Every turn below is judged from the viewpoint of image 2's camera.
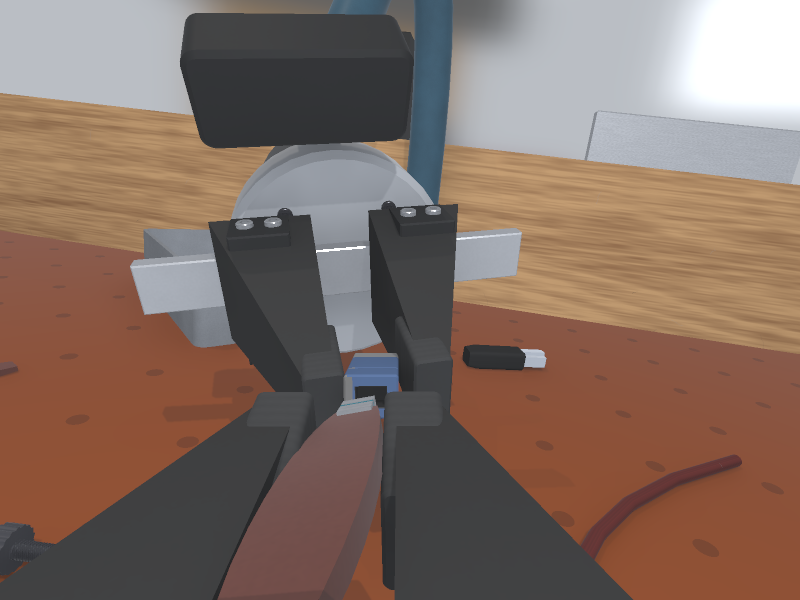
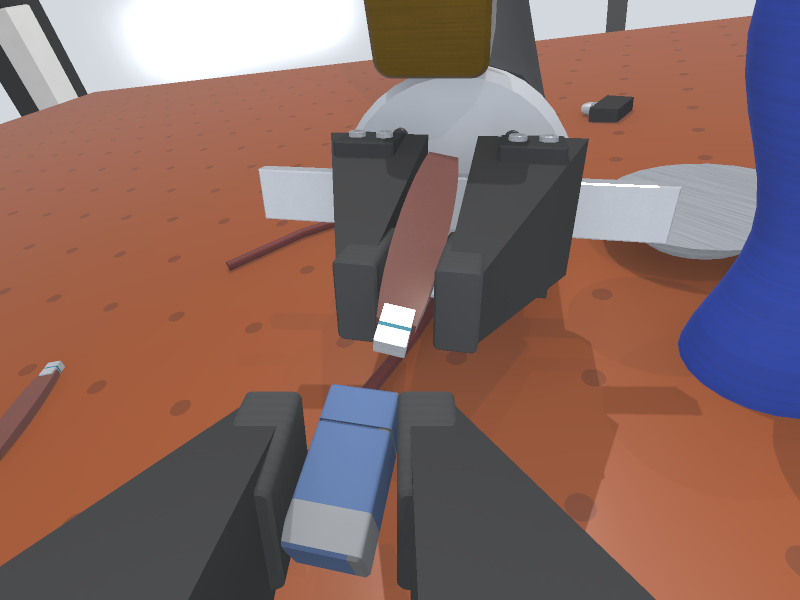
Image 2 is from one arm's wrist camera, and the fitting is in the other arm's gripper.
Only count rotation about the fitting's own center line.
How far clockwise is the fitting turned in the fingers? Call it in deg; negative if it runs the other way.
+10

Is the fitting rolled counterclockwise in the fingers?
No
